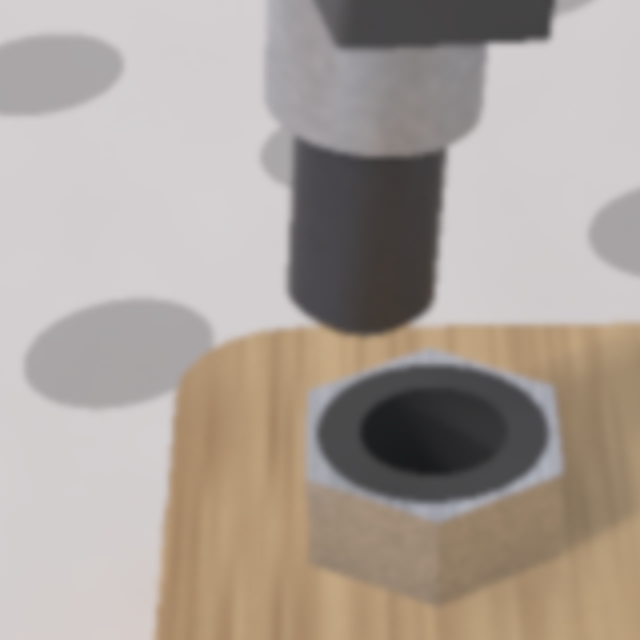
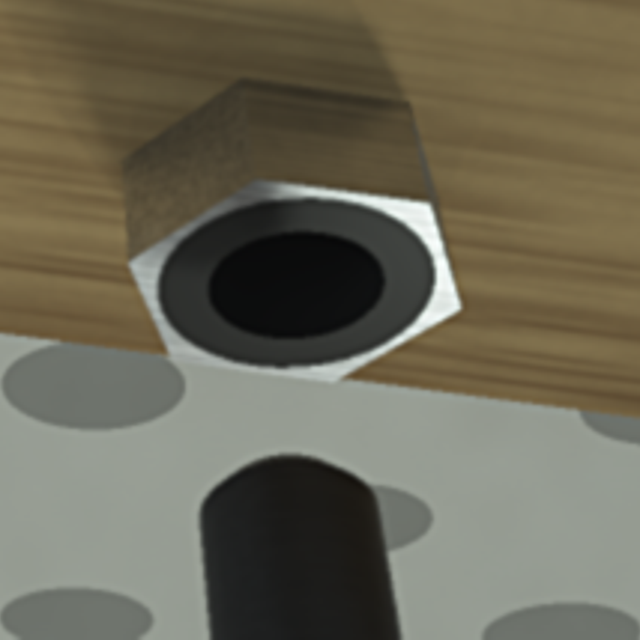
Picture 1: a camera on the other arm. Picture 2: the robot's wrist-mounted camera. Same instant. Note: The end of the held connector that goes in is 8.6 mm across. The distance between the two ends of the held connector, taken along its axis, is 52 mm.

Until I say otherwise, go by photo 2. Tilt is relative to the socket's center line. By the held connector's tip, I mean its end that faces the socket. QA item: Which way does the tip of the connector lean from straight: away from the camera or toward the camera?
The tip leans 4° away from the camera.
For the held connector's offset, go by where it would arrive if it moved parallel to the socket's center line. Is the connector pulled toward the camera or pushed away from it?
pushed
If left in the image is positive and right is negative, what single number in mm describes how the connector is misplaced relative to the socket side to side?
+1.8 mm
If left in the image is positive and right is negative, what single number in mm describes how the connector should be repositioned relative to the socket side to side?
-1.8 mm
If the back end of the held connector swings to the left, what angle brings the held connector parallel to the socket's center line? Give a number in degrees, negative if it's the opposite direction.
1
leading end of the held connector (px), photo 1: (360, 308)
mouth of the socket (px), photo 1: (433, 431)
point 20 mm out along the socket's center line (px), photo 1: (434, 150)
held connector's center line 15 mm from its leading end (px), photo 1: (374, 84)
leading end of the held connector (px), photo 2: (285, 492)
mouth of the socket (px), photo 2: (296, 285)
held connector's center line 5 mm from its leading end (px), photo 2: (298, 585)
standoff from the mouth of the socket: 9.0 mm
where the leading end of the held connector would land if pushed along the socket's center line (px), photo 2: (266, 334)
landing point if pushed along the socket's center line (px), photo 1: (362, 430)
